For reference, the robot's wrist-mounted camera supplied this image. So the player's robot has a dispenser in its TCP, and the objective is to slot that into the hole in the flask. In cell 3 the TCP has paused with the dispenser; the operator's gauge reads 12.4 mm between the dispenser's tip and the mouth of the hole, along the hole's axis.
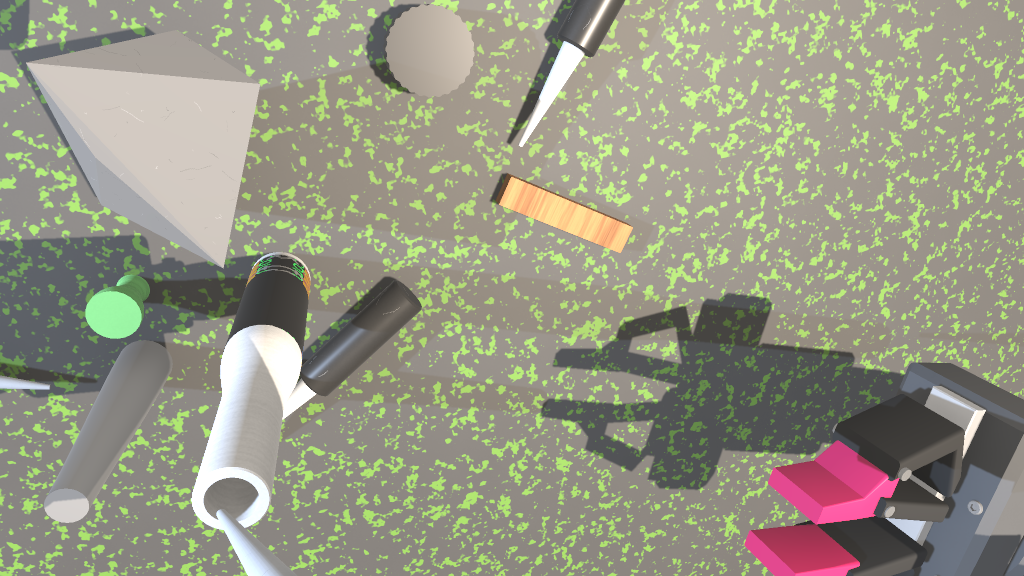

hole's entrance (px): [231, 500]
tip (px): [220, 513]
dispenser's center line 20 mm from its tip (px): [255, 557]
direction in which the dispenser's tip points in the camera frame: [-0.64, -0.24, 0.72]
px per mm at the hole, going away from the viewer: 3.5
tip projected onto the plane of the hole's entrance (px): [228, 481]
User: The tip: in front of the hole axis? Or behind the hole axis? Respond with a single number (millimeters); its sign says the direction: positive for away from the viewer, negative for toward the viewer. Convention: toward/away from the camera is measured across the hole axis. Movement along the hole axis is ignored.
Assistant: -5
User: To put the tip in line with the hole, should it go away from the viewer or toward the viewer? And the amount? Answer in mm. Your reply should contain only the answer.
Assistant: away, 5 mm
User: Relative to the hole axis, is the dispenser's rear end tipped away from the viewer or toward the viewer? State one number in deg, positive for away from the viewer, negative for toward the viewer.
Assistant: -11
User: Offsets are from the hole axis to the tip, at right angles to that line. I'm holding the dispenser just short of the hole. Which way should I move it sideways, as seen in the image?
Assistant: Right.
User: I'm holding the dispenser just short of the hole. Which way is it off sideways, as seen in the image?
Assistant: Left.
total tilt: 28 deg
